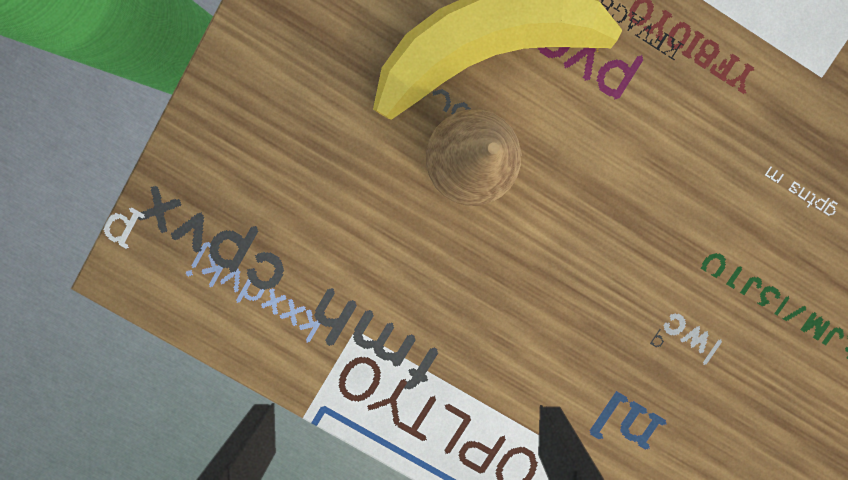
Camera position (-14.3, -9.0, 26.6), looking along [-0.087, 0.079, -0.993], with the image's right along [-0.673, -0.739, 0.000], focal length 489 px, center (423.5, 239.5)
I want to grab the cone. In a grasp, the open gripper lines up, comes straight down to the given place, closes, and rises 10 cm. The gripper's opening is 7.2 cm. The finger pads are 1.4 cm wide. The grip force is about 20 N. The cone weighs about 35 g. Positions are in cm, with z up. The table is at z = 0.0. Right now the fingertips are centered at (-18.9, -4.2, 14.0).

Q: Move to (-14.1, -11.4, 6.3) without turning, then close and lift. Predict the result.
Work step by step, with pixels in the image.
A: Open fingertips: (375, 139) and (551, 140)
Their height above the table: 6.3 cm
Way in: clear.
The fingers overlap it by 1.3 cm from their tips.
Width at the pads: 1.2 cm
Once gripped, the pads press on it about 15° from head-on.
Weight: about 35 g
Center of mass: (477, 156), 0.1 cm horizontally from the middle of where it's gripped
The pads can hold that.
Answer: It's held firmly, and lifts cleanly.

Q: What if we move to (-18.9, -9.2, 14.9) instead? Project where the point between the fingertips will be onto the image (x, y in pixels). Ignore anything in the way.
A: (557, 316)
